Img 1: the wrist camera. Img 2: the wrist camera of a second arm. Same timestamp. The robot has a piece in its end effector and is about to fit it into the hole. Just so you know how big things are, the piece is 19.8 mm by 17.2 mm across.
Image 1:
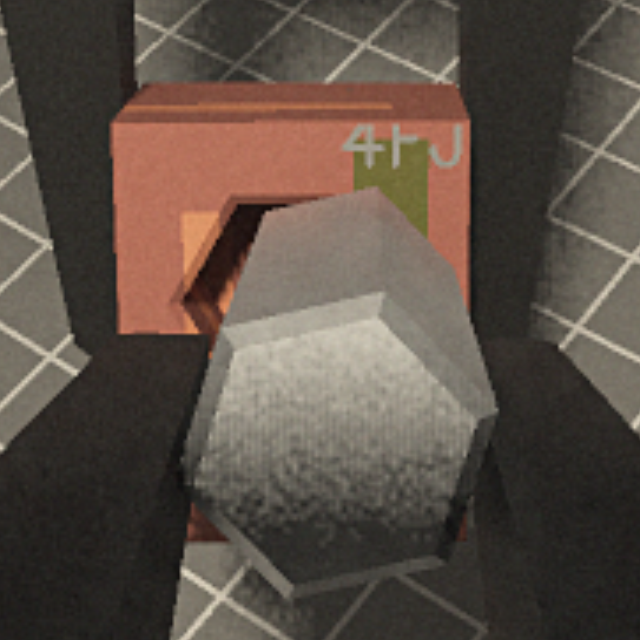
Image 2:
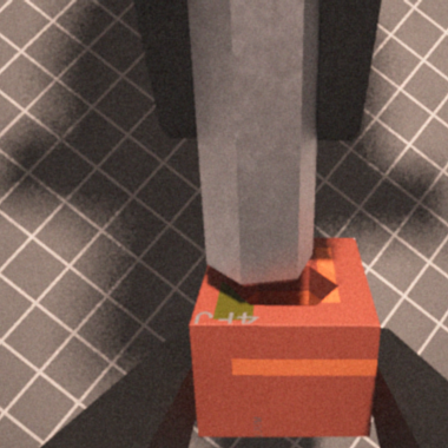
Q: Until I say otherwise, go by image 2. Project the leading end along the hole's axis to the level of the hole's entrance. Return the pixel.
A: (261, 286)

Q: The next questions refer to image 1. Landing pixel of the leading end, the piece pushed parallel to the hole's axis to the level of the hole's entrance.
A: (343, 276)

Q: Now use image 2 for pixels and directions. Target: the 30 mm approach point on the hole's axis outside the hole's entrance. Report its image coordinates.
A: (284, 121)

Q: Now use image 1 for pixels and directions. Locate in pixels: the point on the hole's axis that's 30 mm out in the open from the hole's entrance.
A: (283, 417)

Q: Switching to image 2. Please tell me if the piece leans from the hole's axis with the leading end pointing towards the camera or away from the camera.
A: away

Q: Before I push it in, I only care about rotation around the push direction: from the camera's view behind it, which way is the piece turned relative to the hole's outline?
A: Counterclockwise

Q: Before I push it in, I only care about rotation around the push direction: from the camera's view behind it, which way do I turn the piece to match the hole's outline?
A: Clockwise

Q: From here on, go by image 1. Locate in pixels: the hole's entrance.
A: (297, 305)

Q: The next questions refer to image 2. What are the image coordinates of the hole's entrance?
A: (283, 280)

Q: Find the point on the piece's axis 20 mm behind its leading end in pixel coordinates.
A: (259, 159)

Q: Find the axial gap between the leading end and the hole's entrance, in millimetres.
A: 4.6

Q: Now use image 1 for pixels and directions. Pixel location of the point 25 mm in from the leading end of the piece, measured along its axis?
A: (340, 355)

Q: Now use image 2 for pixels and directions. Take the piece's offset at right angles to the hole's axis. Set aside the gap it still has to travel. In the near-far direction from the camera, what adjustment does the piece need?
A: Move it farther from the camera.

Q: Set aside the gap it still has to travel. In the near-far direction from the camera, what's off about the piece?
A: It's too near the camera.

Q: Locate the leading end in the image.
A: (260, 264)

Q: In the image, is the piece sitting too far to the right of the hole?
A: No

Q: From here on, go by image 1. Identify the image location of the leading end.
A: (343, 290)

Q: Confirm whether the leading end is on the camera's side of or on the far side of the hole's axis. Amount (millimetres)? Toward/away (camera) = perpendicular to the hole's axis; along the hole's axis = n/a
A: 3.0 mm to the camera's side

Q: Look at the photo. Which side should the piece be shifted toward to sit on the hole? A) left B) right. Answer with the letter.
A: A

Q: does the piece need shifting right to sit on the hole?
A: no
